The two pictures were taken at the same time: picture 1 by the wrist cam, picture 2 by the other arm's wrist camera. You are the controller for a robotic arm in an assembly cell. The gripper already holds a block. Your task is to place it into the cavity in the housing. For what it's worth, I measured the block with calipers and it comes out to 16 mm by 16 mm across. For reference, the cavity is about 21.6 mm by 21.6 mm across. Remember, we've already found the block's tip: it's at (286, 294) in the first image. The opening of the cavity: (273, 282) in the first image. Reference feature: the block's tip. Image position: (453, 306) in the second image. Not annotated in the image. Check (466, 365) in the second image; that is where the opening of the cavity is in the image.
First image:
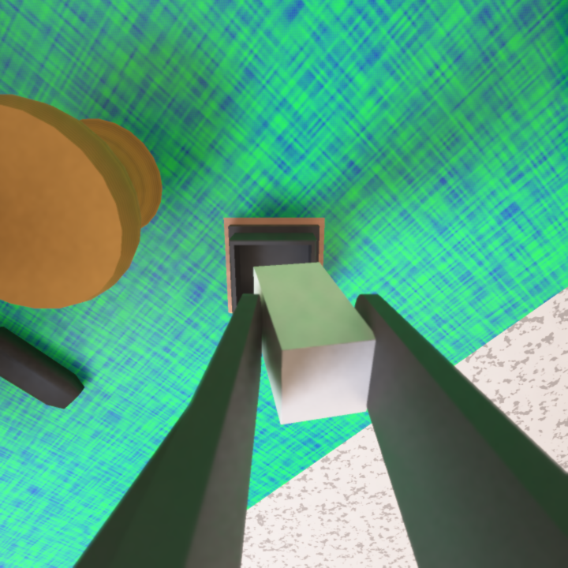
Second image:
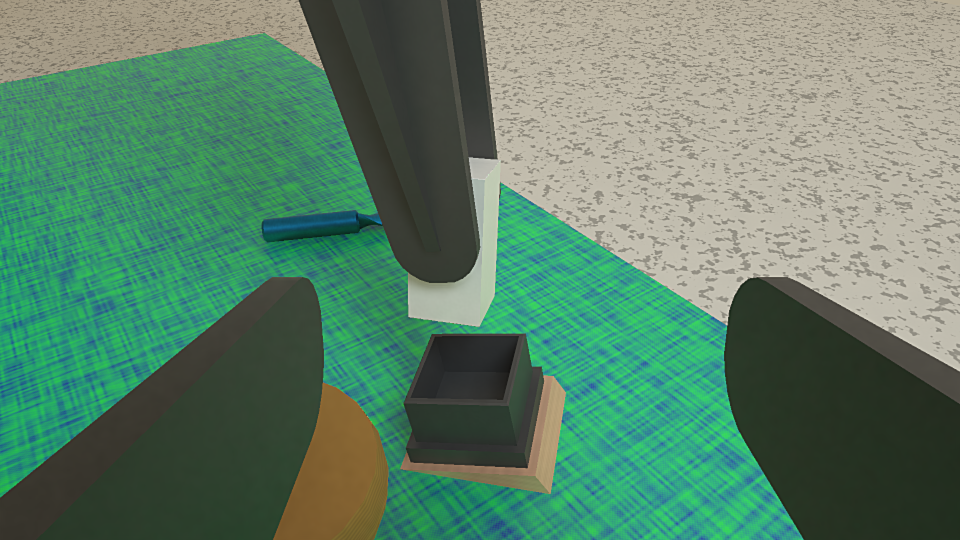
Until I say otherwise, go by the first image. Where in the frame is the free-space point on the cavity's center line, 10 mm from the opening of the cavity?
(272, 292)
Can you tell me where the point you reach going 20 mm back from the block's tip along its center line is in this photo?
(307, 340)
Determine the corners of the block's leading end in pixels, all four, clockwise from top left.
(253, 266), (319, 262), (315, 318), (254, 324)
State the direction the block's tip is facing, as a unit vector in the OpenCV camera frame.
[-0.21, -0.45, 0.87]
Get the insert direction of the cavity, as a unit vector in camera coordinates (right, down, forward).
[0.00, -0.30, 0.95]
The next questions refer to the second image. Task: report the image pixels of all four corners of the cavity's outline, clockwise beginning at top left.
(435, 336), (519, 335), (503, 399), (410, 397)
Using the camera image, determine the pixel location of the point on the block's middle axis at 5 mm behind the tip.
(453, 286)
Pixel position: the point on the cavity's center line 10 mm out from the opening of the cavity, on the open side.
(458, 332)
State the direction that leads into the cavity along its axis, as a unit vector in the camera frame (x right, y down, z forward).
[0.18, 0.82, 0.54]
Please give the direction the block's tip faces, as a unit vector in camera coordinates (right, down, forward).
[-0.03, 0.92, 0.40]
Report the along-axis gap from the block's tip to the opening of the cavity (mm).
14.7
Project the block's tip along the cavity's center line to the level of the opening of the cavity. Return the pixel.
(465, 355)
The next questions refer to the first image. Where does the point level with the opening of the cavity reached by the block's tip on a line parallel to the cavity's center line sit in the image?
(286, 278)
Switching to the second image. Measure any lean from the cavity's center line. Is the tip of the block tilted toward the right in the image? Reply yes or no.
no
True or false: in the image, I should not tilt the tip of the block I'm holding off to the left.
True
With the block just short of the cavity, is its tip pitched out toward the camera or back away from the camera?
Out toward the camera
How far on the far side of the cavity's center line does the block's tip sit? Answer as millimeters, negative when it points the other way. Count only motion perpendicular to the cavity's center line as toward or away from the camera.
3.9
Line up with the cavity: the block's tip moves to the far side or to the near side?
near side
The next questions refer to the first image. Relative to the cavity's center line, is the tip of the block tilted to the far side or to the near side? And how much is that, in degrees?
9 degrees to the near side
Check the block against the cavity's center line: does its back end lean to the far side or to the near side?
far side
